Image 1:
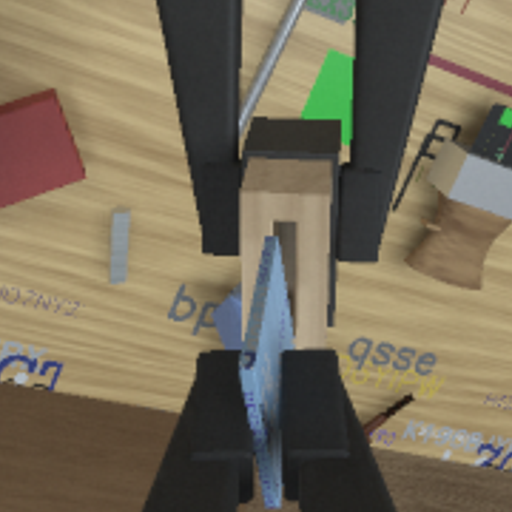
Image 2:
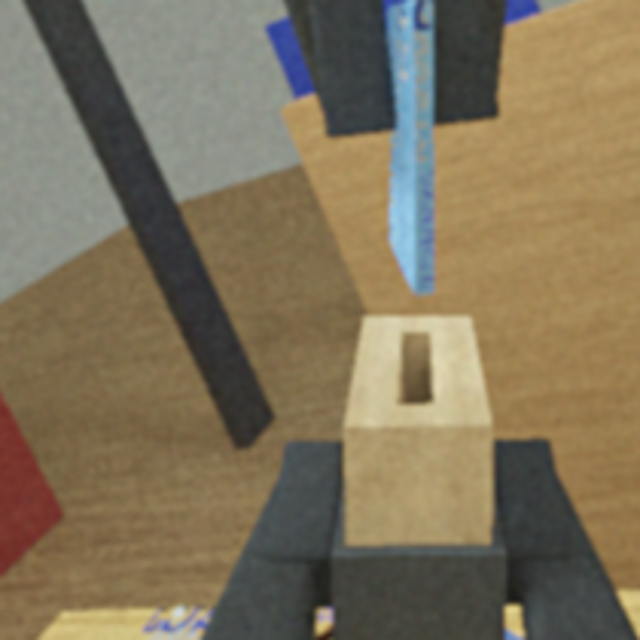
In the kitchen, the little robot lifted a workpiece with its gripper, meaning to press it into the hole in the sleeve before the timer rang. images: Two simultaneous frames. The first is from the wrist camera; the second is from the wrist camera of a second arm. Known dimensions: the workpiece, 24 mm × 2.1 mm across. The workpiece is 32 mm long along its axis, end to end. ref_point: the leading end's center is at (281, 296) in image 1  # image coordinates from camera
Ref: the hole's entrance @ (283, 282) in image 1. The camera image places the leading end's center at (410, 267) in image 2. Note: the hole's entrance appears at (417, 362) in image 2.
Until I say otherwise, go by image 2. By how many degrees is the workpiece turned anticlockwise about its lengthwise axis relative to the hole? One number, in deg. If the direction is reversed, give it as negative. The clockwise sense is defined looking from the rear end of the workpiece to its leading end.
+8
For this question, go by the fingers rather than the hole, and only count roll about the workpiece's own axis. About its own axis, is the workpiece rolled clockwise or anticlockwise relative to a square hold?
Anticlockwise
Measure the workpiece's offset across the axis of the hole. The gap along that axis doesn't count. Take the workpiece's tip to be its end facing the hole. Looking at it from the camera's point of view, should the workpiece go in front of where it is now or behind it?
behind
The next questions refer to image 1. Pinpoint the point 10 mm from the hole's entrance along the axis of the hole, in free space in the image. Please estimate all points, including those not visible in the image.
(279, 315)
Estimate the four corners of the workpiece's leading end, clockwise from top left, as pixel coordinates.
(265, 235), (277, 234), (296, 353), (284, 354)
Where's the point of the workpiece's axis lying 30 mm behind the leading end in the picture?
(261, 430)
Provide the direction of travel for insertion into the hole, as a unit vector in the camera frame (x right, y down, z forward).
[0.09, -0.36, 0.93]
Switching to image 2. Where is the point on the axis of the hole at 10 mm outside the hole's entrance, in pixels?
(417, 288)
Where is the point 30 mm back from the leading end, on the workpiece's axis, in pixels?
(408, 20)
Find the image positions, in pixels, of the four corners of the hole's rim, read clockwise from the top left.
(403, 330), (431, 330), (435, 403), (400, 403)
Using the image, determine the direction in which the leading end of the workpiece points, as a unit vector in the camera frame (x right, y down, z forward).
[0.00, 1.00, 0.09]
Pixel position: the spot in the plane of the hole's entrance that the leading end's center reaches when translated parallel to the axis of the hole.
(410, 384)
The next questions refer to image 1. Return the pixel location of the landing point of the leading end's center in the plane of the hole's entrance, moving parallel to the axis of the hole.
(288, 248)
